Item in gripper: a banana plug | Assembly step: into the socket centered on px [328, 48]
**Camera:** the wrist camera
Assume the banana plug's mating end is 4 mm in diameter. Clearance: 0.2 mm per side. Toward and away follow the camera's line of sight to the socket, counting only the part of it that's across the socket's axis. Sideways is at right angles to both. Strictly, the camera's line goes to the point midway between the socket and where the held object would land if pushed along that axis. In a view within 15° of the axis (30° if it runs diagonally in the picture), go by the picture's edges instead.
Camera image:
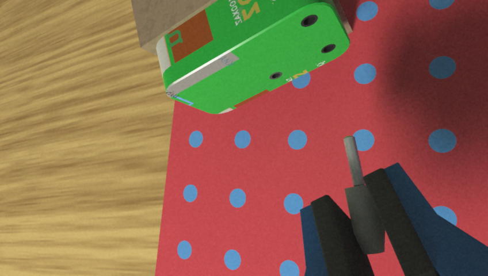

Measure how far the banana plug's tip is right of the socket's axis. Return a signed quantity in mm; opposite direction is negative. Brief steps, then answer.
Tip at (348, 136), socket at (328, 48)
Gap along the axis ≈ 40.3 mm
Pushed straight in, it lands at (312, 44)
Its miss has a component of 13.4 px left
Scale that way ≈ 2.57 px/mm
Offset = 13.4 / 2.57 = 5.2 mm
Answer: -5.2
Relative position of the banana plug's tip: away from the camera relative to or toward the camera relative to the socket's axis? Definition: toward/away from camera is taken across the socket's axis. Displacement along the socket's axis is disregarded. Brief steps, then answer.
Tip at (348, 136), socket at (328, 48)
Gap along the axis ≈ 40.3 mm
Pushed straight in, it lands at (312, 44)
Its miss has a component of 10.9 px toward the camera
Scale that way ≈ 1.19 px/mm
Offset = 10.9 / 1.19 = 9.2 mm
Answer: Toward
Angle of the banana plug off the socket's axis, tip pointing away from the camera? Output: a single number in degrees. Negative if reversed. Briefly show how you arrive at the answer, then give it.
If it were straight, the banana plug would be seen about 77° from end-on
It's seen about 78° from end-on
Its back end leans 78 - 77 = 1° away from the camera, so its tip points toward the camera
Answer: -1
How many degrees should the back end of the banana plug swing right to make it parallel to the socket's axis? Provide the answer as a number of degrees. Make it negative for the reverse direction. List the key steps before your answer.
Tip at (348, 136)
30 mm back along its center line: (367, 222)
If it were straight, that would be at (381, 219)
The difference has a component of 14.2 px left
At about 3.1 px/mm, that's 14.2 / 3.1 = 4.6 mm
Its back end leans asin(4.6 / 30) = 9° that way, so its tip points right
Answer: 9
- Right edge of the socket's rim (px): (333, 46)
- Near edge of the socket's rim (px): (327, 46)
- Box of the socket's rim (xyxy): [323, 45, 333, 51]
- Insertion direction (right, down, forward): [-0.27, -0.91, 0.31]
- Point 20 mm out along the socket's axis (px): (345, 90)
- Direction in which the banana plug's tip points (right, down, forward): [-0.14, -0.96, 0.25]
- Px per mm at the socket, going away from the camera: 1.1
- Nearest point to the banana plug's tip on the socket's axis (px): (364, 136)
